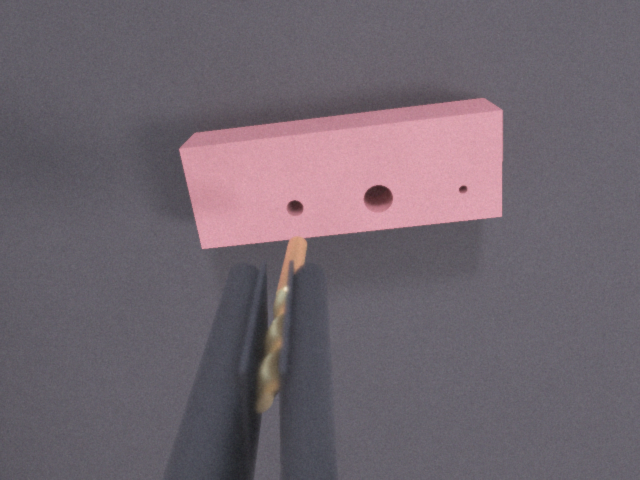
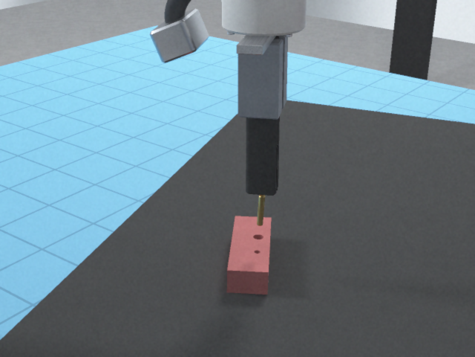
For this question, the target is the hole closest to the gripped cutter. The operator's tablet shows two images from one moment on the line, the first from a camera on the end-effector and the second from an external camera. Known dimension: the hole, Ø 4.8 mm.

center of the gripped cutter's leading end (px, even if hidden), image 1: (297, 243)
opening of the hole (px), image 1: (295, 208)
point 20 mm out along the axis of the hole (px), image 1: (290, 236)
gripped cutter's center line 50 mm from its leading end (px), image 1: (269, 379)
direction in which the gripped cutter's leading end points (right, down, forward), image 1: [0.06, -0.44, 0.89]
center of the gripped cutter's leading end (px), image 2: (259, 224)
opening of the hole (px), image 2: (257, 251)
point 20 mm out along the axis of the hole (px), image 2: (257, 228)
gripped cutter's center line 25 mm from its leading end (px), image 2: (262, 195)
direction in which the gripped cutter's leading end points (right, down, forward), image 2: [-0.06, 0.89, 0.46]
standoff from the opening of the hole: 22.3 mm
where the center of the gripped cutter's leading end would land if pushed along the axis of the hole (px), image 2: (258, 250)
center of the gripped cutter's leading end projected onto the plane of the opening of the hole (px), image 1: (301, 211)

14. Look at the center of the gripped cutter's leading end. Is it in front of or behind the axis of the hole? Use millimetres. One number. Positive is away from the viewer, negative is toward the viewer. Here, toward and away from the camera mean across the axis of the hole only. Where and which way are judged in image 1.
0.7

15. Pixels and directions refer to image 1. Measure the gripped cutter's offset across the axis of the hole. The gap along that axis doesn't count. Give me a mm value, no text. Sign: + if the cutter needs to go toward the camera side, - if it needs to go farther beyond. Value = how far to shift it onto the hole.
0.7

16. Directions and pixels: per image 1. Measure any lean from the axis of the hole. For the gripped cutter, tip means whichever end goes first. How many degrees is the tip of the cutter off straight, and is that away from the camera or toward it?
2.9°, toward the camera

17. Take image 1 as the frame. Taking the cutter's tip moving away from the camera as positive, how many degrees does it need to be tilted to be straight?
2.9°

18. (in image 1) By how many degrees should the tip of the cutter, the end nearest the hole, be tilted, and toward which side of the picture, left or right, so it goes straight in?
2.1° to the left

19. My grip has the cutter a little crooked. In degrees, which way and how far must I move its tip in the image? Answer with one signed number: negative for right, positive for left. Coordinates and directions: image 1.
2.1°

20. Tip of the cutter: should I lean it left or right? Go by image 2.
Right.
